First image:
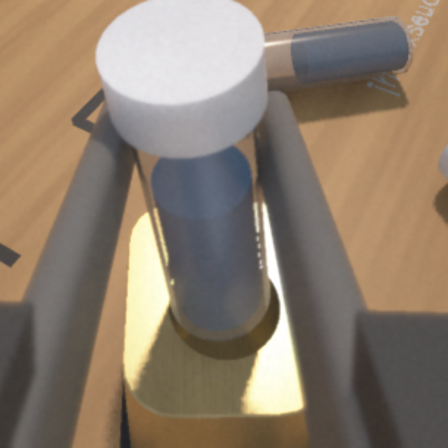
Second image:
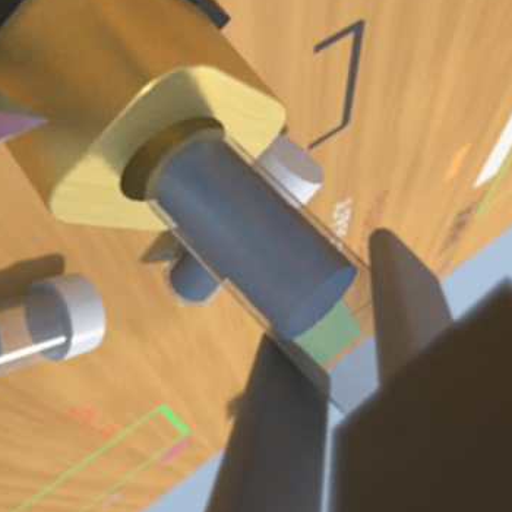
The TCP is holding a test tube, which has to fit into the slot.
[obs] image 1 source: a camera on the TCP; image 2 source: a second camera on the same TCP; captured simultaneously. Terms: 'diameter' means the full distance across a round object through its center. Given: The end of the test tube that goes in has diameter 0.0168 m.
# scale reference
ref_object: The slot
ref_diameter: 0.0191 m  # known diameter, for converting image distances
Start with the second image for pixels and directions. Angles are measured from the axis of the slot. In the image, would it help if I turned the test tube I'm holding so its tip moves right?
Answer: Yes
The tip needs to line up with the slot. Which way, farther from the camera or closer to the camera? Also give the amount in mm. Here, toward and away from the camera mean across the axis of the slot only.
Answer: farther, 0.2 mm
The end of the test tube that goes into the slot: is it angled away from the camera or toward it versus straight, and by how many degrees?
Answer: Away from the camera, 2.5°
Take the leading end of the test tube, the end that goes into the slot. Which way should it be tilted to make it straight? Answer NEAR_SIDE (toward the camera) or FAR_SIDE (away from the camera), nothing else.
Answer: NEAR_SIDE
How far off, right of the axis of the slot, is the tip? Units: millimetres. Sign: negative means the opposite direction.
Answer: +0.8
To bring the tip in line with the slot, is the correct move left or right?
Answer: left
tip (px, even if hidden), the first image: (220, 294)
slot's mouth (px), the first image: (224, 303)
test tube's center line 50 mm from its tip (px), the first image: (184, 76)
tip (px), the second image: (187, 167)
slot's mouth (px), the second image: (174, 160)
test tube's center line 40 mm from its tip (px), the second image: (367, 349)
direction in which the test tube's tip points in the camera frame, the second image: [-0.69, -0.63, 0.34]
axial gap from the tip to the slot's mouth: 2.4 mm
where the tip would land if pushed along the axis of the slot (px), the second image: (178, 156)
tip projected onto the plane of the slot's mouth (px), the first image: (219, 302)
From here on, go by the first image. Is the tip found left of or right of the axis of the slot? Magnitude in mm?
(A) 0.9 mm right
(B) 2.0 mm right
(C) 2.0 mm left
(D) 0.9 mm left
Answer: D
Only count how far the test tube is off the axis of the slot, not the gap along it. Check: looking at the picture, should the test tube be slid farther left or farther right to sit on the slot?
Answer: Farther right
